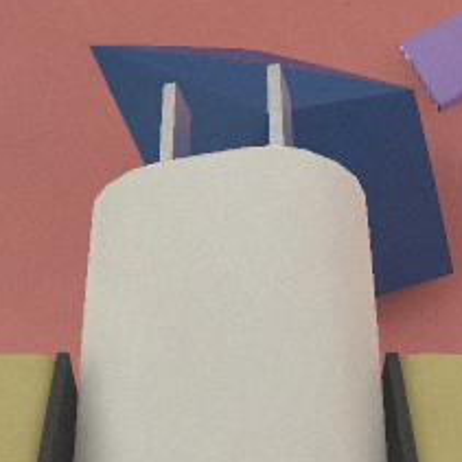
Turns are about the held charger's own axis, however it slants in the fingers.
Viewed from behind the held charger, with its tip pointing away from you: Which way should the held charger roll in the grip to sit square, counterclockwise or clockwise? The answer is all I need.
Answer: clockwise
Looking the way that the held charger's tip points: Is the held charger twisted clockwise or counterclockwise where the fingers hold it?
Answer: counterclockwise
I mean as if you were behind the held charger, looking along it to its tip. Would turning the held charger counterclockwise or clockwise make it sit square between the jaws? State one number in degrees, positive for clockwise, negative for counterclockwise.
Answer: 15.1
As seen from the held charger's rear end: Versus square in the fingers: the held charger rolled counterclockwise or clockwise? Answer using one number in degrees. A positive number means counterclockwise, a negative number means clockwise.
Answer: 15.1
